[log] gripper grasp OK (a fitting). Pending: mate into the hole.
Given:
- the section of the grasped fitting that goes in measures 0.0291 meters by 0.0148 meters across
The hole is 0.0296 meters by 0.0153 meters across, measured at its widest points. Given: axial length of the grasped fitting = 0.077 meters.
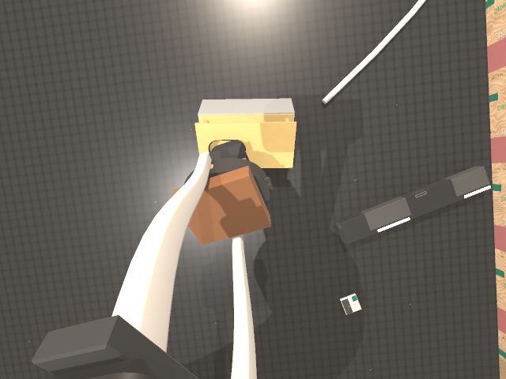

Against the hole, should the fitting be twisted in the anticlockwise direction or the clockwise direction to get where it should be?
clockwise

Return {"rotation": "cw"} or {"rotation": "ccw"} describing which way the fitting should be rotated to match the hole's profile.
{"rotation": "cw"}

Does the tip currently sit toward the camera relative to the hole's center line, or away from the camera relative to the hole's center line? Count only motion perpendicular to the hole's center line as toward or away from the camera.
Toward

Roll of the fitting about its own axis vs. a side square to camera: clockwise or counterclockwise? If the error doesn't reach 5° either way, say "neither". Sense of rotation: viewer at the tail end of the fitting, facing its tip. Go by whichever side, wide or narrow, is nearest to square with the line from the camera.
Counterclockwise
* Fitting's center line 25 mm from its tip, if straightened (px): (225, 165)
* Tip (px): (228, 150)
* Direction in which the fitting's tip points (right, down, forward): [-0.03, -0.61, 0.79]

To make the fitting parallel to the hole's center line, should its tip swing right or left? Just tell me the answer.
Right

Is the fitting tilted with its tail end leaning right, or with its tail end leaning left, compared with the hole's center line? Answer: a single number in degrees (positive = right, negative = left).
3

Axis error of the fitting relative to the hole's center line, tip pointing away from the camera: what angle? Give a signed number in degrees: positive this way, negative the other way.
-2

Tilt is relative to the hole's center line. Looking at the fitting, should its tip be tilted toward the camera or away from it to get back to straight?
away
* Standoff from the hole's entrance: 4 mm
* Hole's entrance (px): (227, 149)
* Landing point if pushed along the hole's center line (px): (228, 147)
